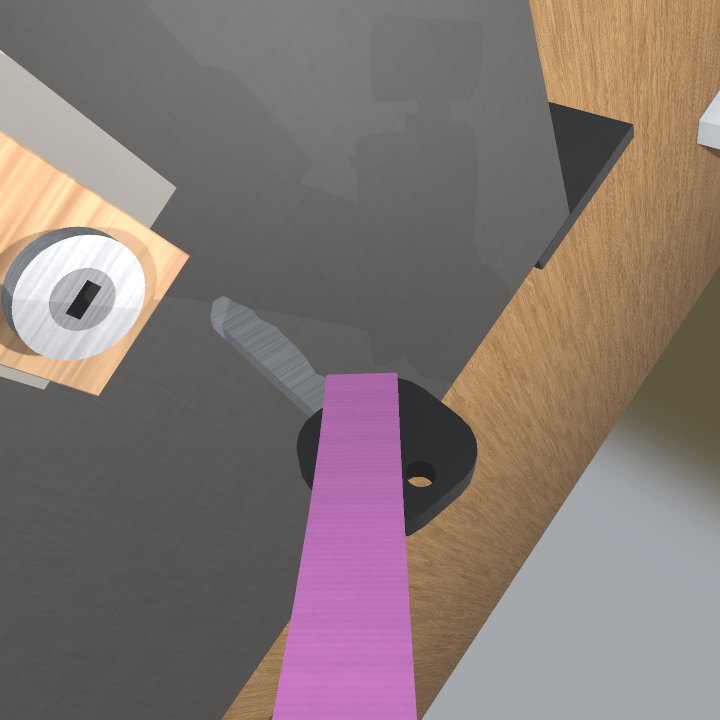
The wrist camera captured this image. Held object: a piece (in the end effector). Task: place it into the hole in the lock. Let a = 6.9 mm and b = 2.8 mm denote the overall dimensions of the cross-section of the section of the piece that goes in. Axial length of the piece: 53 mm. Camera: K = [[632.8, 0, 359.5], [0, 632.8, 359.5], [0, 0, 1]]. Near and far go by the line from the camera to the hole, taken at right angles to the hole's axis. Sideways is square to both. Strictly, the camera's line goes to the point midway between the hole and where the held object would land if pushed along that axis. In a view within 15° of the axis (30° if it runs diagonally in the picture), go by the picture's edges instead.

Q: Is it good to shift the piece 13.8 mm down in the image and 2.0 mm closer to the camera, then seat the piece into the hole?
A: No. Swing the piece's rear end 5° up in the image, pivoting on its tip. Twist it 34° counterclockwise, as seen from its rear end. Then make that move, and push it straight in.
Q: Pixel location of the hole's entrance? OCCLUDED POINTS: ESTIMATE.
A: [83, 299]
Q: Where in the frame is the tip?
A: [219, 304]
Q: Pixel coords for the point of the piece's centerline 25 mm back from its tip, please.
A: [309, 384]
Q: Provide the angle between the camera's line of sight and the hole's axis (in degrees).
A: 36
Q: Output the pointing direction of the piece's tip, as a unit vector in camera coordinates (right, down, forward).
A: [-0.66, -0.53, 0.53]
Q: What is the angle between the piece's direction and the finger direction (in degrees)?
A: 43
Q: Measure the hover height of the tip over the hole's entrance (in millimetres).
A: 26.7
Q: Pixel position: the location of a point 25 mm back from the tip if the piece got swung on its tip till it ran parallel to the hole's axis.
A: [319, 371]
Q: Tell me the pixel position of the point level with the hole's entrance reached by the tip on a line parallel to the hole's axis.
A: [137, 249]
